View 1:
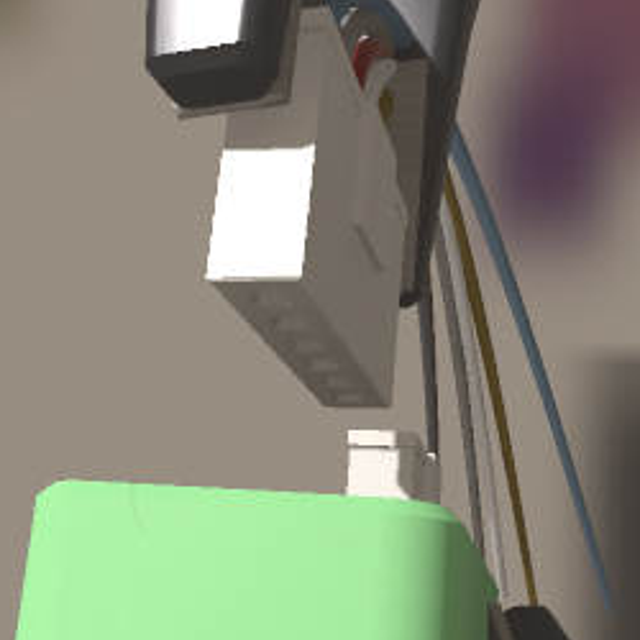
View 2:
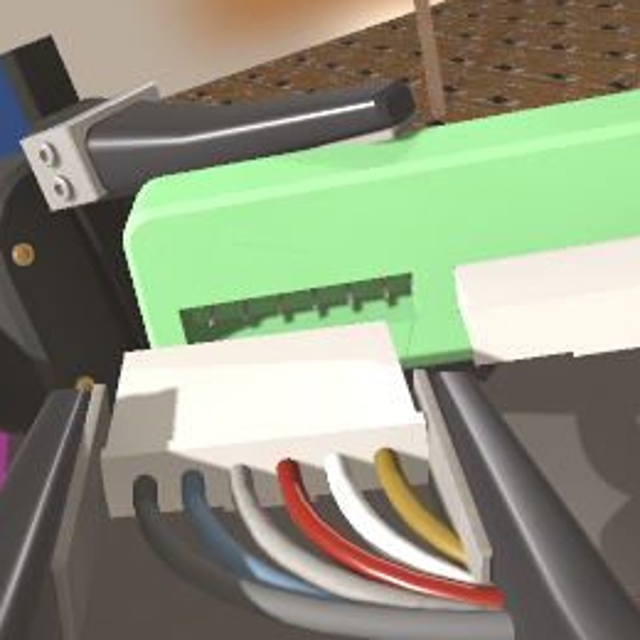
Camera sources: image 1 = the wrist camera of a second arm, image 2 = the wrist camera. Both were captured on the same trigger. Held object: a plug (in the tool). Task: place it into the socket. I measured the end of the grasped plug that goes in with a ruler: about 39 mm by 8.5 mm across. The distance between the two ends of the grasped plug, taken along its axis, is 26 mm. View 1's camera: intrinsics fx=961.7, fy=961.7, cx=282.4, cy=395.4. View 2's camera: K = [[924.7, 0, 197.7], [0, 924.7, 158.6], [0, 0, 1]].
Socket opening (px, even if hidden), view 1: (337,527)
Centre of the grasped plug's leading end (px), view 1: (314,355)
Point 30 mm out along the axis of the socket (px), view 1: (357,255)
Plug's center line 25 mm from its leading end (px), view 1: (335,139)
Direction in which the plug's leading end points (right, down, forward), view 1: [-0.10, 0.96, -0.27]
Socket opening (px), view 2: (297,314)
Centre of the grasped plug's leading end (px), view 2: (257,360)
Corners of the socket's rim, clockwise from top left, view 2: (178,309), (412,272), (419,319), (189,354)
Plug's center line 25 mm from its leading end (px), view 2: (263,466)
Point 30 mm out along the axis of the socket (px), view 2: (302,422)
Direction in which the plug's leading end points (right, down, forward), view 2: [0.03, -0.32, 0.95]
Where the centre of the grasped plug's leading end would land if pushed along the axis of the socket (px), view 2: (259,306)
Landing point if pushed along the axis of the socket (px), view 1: (300,518)
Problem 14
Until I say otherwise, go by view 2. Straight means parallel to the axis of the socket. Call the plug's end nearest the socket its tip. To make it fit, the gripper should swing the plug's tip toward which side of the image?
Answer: Right
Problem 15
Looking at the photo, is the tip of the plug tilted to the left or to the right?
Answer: To the left.
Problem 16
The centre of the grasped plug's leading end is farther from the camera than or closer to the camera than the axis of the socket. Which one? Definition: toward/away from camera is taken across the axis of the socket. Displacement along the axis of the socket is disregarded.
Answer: Closer
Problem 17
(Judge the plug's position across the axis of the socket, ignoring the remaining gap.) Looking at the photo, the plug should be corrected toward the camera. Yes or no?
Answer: No
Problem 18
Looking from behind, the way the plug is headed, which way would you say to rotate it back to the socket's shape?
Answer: Counterclockwise.
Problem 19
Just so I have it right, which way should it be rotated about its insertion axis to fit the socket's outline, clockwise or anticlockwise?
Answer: Anticlockwise
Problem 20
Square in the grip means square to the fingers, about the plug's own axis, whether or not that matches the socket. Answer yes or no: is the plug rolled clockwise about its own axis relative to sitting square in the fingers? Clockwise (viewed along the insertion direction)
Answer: No
